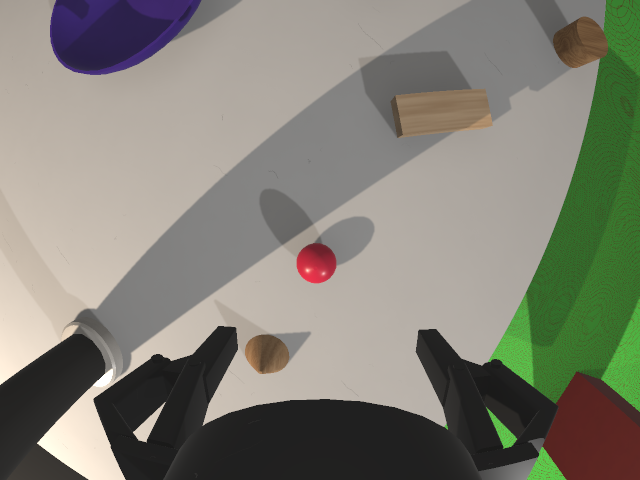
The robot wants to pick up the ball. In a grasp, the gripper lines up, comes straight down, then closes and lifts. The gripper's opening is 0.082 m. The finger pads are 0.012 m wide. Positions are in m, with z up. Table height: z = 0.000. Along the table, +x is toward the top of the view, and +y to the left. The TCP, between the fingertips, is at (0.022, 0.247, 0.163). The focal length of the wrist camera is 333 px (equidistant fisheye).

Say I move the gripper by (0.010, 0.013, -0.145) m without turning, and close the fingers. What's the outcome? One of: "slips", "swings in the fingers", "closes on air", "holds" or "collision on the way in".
holds
